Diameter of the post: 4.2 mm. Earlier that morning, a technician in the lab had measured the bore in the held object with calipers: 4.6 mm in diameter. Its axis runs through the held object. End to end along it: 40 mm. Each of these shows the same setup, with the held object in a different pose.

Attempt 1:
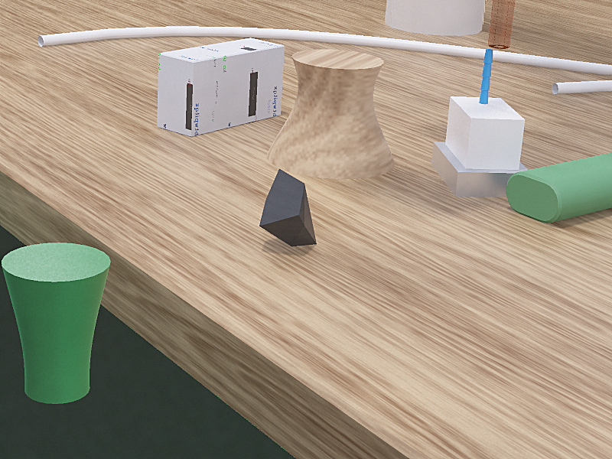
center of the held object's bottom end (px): (498, 46)
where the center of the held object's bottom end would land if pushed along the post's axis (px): (498, 51)

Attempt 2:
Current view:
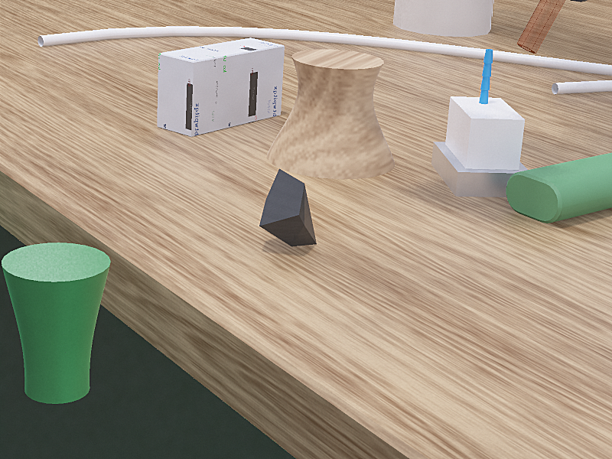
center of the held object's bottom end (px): (526, 48)
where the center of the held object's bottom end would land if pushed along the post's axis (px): (525, 53)

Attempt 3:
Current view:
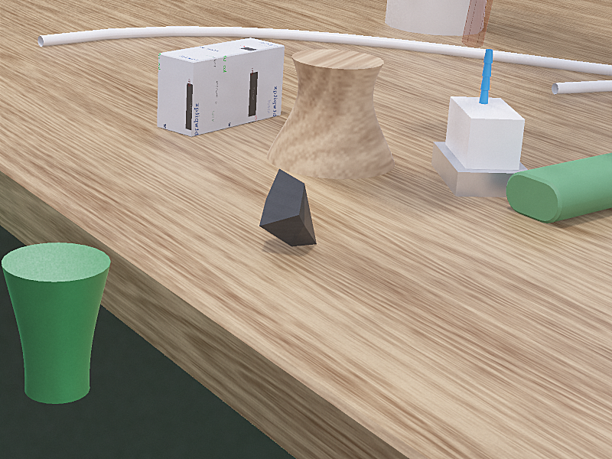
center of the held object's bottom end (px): (472, 43)
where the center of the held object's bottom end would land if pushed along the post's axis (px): (471, 46)

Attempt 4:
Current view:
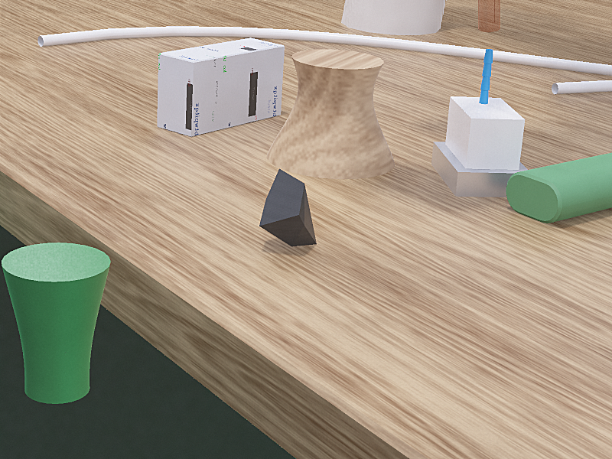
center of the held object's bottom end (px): (489, 29)
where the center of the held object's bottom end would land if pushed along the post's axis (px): (486, 49)

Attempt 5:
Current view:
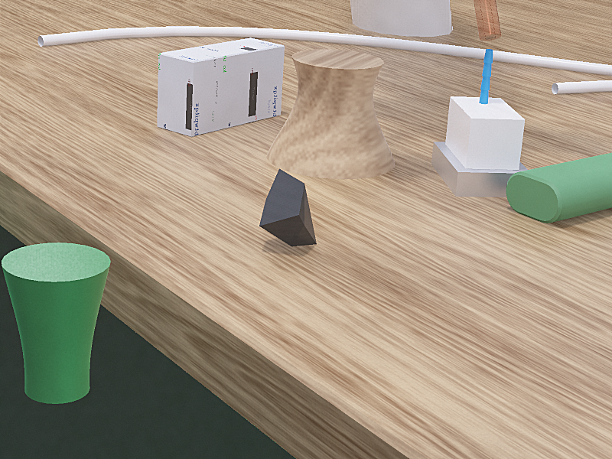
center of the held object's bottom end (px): (490, 38)
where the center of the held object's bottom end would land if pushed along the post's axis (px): (489, 49)

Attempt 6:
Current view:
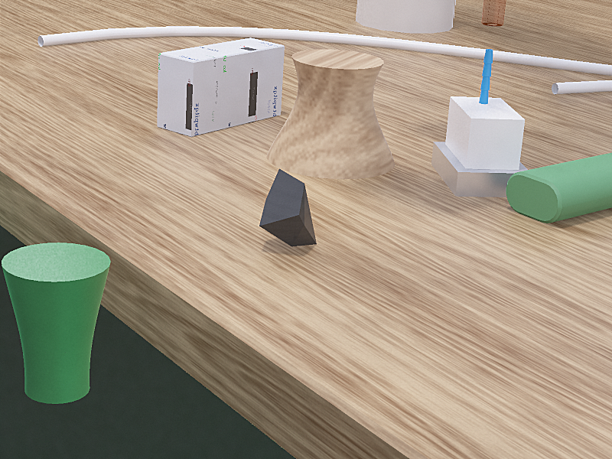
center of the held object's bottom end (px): (492, 24)
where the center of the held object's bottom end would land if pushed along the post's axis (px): (489, 49)

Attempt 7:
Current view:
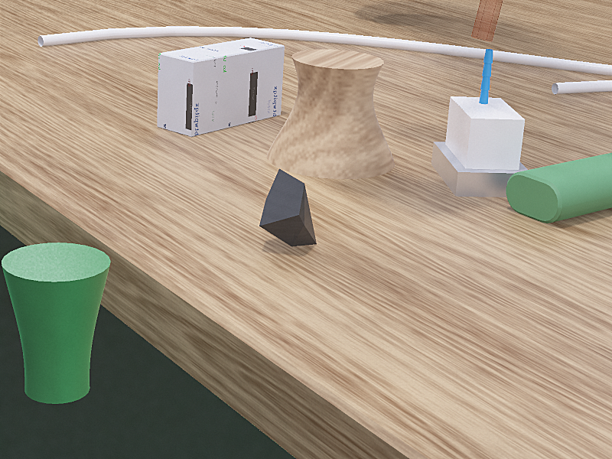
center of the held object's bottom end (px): (481, 39)
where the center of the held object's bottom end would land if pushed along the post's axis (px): (480, 47)

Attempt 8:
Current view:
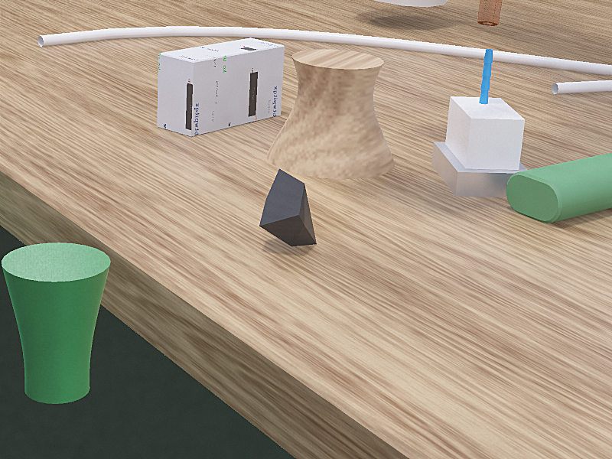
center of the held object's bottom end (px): (487, 23)
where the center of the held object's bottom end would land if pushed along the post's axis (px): (484, 49)
